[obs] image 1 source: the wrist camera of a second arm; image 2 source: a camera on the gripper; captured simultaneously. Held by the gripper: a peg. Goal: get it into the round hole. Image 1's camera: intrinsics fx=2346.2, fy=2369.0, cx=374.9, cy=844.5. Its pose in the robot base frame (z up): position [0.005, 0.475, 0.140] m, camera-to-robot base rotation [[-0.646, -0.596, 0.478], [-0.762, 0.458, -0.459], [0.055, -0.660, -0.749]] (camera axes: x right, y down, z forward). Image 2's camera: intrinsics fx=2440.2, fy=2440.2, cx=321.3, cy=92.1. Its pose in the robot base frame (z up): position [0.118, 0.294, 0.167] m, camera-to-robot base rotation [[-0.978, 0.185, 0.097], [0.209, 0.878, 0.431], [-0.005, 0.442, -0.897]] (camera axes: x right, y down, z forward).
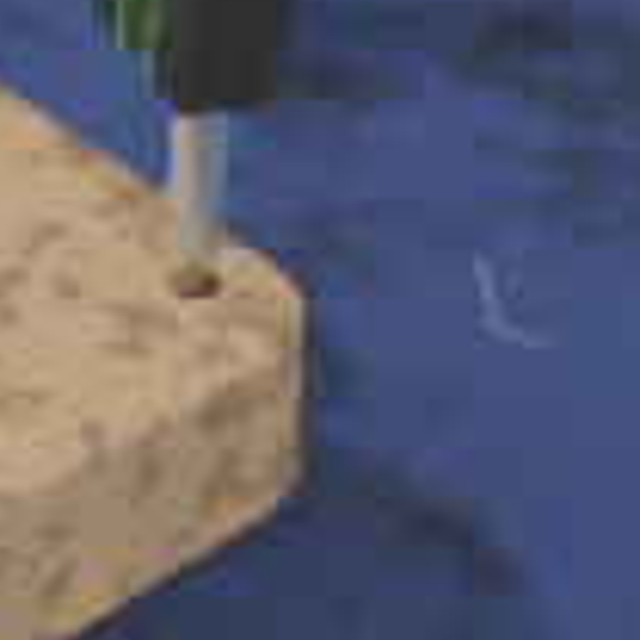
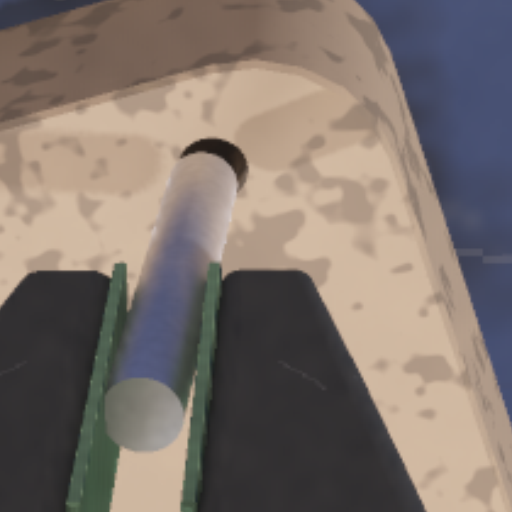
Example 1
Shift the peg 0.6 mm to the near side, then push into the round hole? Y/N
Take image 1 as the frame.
No. Tilt the peg's tail end 3.5 deg left and 5.0 deg to the near side, pivoting on its tip. Then make that move, and push it straight in.
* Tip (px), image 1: (194, 249)
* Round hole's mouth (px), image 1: (193, 282)
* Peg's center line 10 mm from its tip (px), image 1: (200, 142)
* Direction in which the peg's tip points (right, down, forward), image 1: [-0.11, 0.72, 0.68]
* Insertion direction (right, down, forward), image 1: [-0.05, 0.66, 0.75]
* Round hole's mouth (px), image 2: (212, 169)
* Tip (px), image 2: (202, 184)
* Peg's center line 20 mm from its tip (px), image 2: (168, 314)
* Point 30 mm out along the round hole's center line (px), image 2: (189, 411)
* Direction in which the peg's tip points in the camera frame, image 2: [0.06, -0.36, 0.93]
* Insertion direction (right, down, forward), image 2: [0.01, -0.44, 0.90]
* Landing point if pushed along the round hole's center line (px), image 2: (204, 164)
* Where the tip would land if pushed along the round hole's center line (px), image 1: (194, 277)
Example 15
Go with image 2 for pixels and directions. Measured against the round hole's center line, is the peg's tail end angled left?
Yes
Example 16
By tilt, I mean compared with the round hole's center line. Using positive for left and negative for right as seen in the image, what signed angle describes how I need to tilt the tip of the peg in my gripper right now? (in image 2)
3.6°
